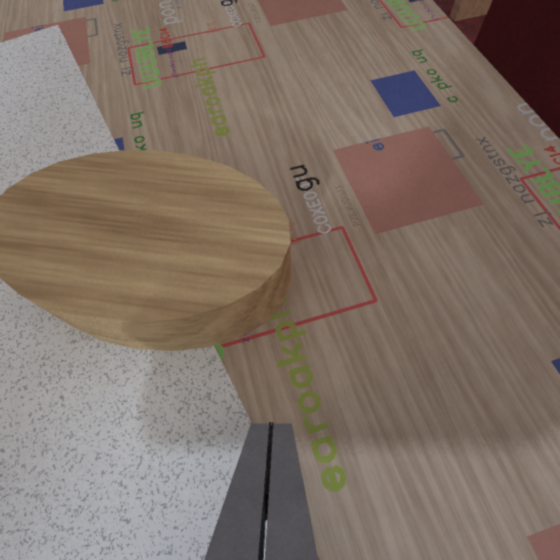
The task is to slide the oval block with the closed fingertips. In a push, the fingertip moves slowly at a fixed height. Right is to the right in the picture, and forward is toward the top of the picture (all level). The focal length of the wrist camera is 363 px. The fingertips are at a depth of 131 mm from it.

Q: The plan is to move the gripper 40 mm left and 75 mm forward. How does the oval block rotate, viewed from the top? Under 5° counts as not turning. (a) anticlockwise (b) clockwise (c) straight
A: a

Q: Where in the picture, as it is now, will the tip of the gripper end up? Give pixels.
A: (184, 254)

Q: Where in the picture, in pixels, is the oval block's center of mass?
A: (149, 249)
